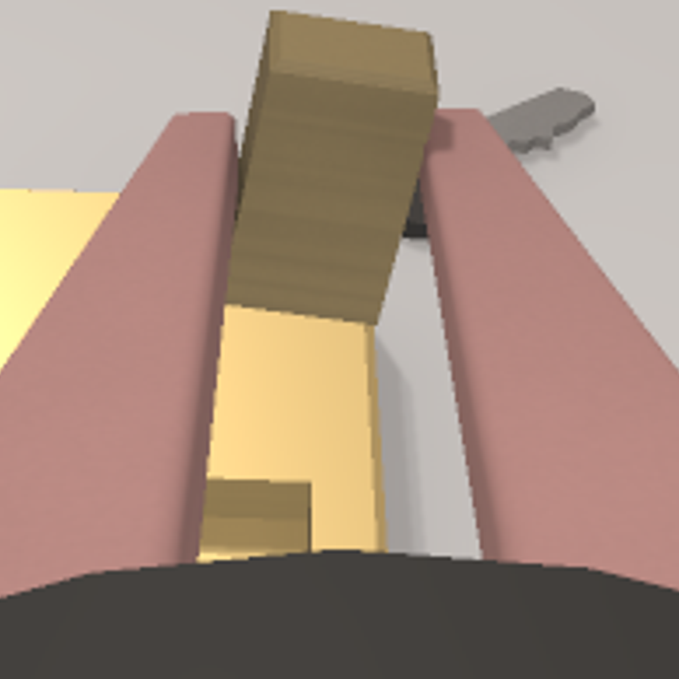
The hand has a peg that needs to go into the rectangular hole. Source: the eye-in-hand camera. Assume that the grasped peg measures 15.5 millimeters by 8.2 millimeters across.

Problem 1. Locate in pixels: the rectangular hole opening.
[238, 516]

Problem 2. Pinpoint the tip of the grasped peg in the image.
[296, 287]

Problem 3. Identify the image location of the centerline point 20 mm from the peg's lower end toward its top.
[334, 131]

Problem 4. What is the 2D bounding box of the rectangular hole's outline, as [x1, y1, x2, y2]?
[162, 476, 311, 557]

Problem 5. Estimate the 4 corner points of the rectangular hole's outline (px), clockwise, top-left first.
[167, 476], [310, 481], [311, 557], [162, 551]

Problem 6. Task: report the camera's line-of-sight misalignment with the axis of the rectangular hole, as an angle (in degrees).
35

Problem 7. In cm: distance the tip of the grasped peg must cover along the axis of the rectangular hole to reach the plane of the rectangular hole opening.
3.43 cm

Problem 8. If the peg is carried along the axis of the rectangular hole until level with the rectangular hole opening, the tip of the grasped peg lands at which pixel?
[281, 522]

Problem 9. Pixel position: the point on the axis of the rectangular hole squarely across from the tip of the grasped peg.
[248, 280]

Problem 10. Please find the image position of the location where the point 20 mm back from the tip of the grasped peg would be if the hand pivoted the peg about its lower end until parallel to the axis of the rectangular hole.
[306, 130]

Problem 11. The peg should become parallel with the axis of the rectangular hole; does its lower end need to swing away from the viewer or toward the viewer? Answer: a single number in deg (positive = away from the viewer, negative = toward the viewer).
1

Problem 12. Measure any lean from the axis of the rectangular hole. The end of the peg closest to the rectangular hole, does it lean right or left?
It leans left.

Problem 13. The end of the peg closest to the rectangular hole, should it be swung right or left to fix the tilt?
It should be swung right.

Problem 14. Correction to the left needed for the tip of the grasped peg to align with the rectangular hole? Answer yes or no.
yes

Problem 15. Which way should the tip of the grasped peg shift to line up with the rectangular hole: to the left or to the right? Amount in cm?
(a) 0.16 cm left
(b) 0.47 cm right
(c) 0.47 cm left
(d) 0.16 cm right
c

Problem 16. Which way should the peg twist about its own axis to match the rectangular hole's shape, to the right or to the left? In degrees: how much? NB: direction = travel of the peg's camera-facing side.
0°
